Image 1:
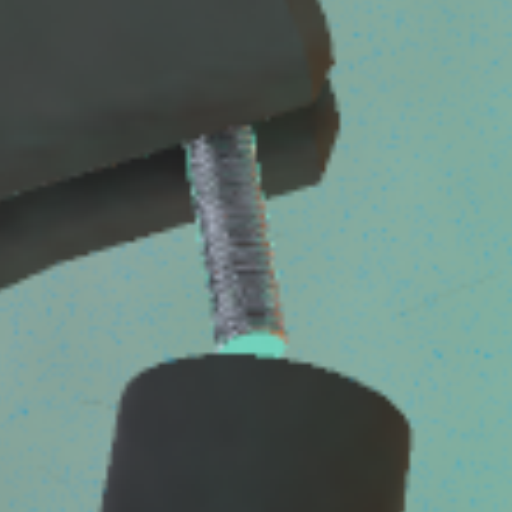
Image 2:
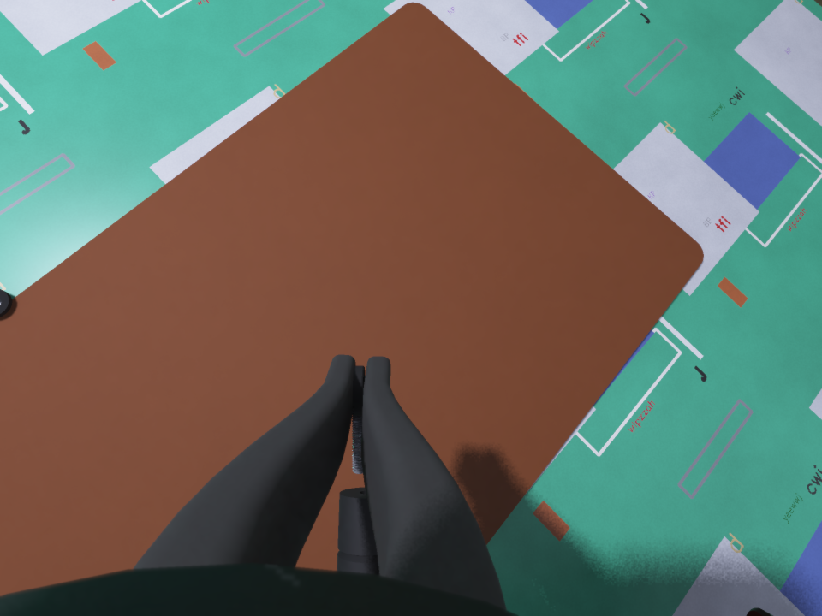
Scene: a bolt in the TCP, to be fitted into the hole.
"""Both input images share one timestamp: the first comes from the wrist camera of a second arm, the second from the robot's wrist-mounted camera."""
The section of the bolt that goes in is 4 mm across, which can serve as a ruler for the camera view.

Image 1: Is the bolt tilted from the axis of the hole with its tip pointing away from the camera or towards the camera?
towards
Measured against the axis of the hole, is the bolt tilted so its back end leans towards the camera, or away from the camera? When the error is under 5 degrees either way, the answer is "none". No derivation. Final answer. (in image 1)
none
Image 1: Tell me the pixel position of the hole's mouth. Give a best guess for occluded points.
(266, 423)
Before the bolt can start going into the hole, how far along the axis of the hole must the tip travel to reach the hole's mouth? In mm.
5 mm
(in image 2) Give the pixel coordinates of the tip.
(360, 470)
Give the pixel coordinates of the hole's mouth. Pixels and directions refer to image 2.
(369, 492)
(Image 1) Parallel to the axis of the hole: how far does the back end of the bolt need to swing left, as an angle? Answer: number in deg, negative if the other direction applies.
-15.3
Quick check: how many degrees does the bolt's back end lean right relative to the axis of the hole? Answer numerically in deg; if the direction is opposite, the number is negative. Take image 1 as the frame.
-15.3
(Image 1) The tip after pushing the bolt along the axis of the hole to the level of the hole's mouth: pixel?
(238, 441)
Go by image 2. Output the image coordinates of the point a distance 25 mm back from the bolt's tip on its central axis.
(359, 373)
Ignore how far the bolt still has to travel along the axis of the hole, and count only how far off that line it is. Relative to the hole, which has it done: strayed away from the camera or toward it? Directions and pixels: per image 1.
away
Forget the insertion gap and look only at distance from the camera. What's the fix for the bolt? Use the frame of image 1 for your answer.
Move it toward the camera.
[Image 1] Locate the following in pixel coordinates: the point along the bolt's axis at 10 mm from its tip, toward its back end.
(227, 195)
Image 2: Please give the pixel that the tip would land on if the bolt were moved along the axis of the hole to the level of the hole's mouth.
(359, 493)
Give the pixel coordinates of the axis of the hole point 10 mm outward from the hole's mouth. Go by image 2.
(370, 451)
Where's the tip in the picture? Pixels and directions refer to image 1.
(252, 350)
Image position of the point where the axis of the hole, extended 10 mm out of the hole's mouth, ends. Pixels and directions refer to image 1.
(290, 257)
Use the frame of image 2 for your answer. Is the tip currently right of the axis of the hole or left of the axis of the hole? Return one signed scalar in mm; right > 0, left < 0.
-3
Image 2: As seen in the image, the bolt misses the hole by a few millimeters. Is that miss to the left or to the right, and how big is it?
To the left, 3 mm
